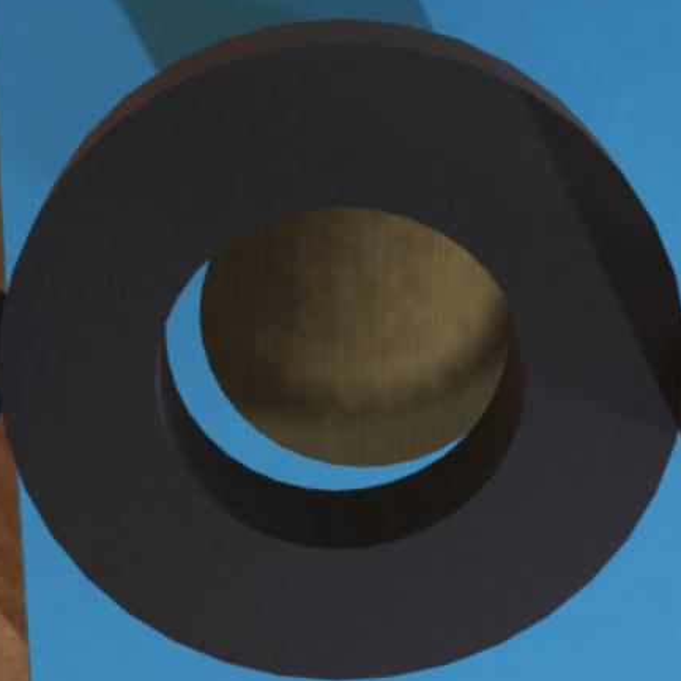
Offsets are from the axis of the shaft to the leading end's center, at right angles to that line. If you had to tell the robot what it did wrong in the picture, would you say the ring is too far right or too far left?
I'd say it's too far left.

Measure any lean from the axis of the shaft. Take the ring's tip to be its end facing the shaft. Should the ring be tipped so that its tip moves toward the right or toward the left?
Its tip should move toward the right.

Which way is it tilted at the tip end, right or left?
left

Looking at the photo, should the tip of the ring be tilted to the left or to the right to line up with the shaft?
To the right.
